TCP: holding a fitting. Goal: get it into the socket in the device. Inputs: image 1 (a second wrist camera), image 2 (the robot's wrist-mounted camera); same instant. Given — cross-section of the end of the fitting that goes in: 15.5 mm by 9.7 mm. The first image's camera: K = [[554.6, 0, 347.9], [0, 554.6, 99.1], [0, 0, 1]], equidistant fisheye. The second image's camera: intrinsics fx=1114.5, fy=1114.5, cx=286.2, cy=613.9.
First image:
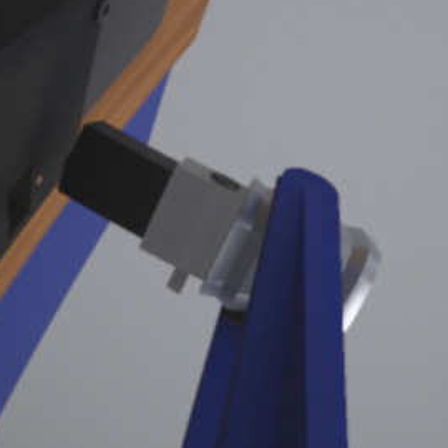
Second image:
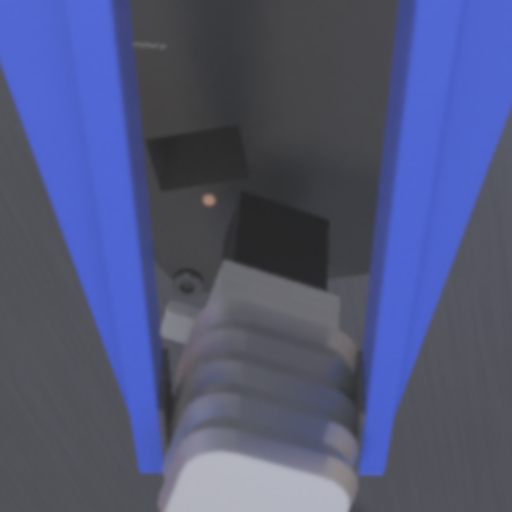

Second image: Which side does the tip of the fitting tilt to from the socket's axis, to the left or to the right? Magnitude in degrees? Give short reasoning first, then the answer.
Tip at (276, 227)
50 mm back along its center line: (260, 438)
If it were straight, that would be at (275, 446)
The difference has a component of 15.5 px to the left
At about 6.95 px/mm, that's 15.5 / 6.95 = 2.2 mm
Its tail end leans asin(2.2 / 50) = 3° that way, so its tip points to the right
Final answer: Right, 3 degrees
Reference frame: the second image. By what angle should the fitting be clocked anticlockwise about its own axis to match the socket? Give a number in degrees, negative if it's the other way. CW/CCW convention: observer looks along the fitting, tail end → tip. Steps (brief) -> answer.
Across its tip, its midline runs from (234, 213) to (317, 240)
Matched to the socket, that would run from (233, 232) to (319, 221)
So it's rolled about 29° clockwise
Final answer: 29
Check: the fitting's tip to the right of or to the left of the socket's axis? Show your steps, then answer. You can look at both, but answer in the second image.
Tip at (276, 227), socket at (198, 159)
Gap along the axis ≈ 8.0 mm
Pushed straight in, it lands at (276, 198)
Its miss has a component of 79.2 px to the right
Scale that way ≈ 5.87 px/mm
Offset = 79.2 / 5.87 = 13.5 mm
Final answer: Right
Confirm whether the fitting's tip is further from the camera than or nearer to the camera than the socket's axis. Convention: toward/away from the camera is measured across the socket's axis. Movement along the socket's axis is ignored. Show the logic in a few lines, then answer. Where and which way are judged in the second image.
The second image: tip at (276, 227), socket at (198, 159)
The first image: tip at (77, 153), socket at (20, 201)
Let g be the gap along the axis, d the offset away from the second image's camera, and s the offset to the right in the second image
s ≈ 13.5 mm
In the second image it looks 9.3 mm out along the axis: 0.56 g + 0.83 d - 0.05 s = 9.3
In the first image it looks 6.5 mm out along the axis: 0.95 g + 0.24 d - 0.2 s = 6.5
Solving: g = 8.0 mm, d = 6.6 mm
Final answer: Further
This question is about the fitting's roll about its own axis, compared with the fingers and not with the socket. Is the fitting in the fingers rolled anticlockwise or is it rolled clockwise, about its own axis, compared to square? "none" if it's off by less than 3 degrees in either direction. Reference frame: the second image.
Clockwise
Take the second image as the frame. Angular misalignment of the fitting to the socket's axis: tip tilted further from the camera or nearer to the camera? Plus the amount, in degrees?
Further, 2 degrees
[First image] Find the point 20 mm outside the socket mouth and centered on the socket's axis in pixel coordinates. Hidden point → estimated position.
(100, 243)
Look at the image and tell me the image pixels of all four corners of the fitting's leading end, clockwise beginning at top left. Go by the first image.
(83, 124), (98, 120), (73, 179), (56, 188)
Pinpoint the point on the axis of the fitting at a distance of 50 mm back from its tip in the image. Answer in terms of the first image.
(290, 264)
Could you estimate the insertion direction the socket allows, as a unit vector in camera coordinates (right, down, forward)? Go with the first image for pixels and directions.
[-0.90, -0.41, -0.14]
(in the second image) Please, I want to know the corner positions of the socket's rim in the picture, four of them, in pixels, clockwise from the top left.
(144, 139), (238, 124), (250, 177), (160, 191)
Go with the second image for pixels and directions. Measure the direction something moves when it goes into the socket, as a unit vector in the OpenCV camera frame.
[0.00, -0.83, 0.56]
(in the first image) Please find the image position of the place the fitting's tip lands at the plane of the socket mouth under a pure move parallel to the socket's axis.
(46, 137)
